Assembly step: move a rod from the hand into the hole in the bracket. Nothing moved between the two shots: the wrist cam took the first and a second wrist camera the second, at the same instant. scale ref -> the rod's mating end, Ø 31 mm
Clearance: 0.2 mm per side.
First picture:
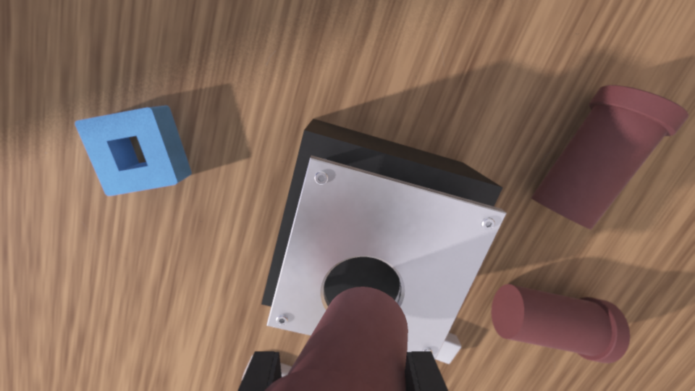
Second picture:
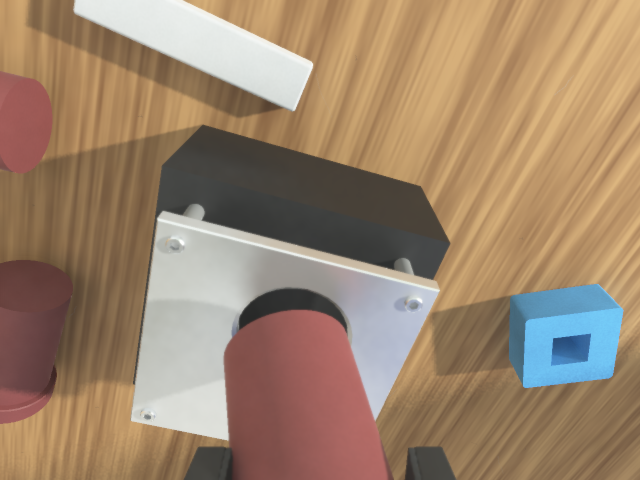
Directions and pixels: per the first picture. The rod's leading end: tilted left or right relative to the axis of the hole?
Right
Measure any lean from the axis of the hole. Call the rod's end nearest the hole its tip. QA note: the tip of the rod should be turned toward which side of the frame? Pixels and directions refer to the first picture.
Left
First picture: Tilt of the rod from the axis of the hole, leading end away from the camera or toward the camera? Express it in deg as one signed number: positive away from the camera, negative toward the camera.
14
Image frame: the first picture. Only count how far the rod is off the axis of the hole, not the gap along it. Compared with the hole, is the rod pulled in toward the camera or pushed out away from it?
Pushed out
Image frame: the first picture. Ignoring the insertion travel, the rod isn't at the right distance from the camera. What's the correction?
Bring it closer to the camera.
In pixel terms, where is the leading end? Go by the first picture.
(365, 327)
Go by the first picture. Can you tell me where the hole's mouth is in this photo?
(362, 293)
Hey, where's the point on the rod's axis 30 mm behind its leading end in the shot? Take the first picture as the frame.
(349, 379)
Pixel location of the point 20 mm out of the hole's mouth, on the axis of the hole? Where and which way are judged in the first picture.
(366, 328)
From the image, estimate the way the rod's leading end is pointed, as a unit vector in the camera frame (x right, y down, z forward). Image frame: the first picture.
[0.21, -0.12, 0.97]
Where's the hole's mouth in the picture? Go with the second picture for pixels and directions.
(292, 337)
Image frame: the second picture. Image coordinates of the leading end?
(287, 352)
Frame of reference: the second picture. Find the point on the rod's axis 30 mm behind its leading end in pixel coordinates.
(310, 474)
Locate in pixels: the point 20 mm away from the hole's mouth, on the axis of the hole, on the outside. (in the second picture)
(286, 391)
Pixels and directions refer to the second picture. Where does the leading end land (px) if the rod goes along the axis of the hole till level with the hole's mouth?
(290, 320)
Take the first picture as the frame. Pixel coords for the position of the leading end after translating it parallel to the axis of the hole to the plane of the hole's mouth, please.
(362, 305)
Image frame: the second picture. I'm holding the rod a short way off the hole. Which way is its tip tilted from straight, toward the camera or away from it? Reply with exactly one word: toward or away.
toward
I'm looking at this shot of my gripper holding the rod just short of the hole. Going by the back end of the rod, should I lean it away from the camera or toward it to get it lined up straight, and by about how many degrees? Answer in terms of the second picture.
Toward the camera, 11°
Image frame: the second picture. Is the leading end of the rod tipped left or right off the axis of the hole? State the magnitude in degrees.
Left, 14°
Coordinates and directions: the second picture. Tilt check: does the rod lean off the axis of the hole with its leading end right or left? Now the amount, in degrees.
Left, 14°
